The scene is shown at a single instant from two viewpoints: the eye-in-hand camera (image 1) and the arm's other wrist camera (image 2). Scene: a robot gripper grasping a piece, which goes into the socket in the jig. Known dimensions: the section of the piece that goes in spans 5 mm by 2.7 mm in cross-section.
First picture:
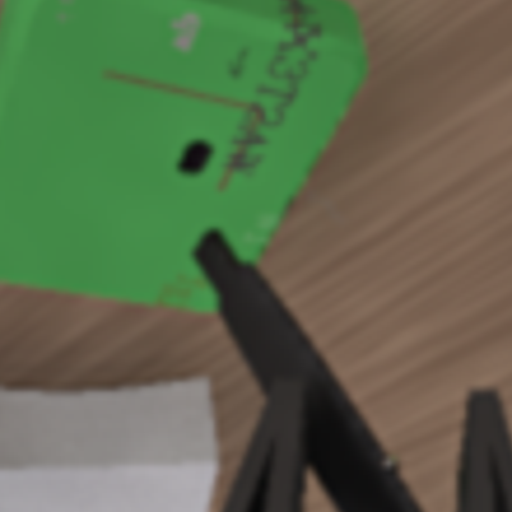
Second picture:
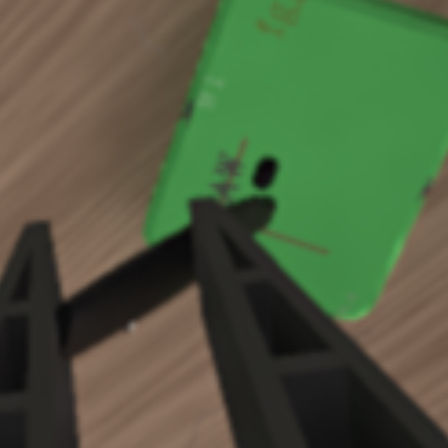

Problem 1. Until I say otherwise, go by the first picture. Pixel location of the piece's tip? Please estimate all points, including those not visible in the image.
(205, 242)
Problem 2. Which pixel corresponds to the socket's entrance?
(195, 158)
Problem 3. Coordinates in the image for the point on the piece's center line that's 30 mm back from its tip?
(355, 474)
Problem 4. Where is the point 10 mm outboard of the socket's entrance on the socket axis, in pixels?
(204, 227)
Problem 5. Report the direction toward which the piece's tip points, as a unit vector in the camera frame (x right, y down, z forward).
[-0.53, -0.81, 0.25]
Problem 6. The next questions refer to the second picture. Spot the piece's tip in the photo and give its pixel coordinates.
(265, 211)
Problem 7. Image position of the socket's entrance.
(265, 173)
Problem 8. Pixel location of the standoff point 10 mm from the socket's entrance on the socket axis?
(265, 202)
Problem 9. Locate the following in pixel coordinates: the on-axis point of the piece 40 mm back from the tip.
(104, 307)
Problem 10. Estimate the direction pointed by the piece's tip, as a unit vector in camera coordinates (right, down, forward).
[0.62, -0.17, 0.77]
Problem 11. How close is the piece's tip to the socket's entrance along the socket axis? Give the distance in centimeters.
1.22 cm
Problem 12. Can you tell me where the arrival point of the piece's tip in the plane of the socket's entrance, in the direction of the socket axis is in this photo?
(265, 174)
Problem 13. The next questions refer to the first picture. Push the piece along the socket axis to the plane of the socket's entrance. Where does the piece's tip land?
(195, 156)
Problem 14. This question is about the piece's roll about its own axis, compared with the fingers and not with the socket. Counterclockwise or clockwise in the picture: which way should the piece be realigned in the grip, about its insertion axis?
counterclockwise
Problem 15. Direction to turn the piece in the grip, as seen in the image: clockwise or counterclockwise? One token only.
counterclockwise
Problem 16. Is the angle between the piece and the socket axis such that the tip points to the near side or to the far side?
near side
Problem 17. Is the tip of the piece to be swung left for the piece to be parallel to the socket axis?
no
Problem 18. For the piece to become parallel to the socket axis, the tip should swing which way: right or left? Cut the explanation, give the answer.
right
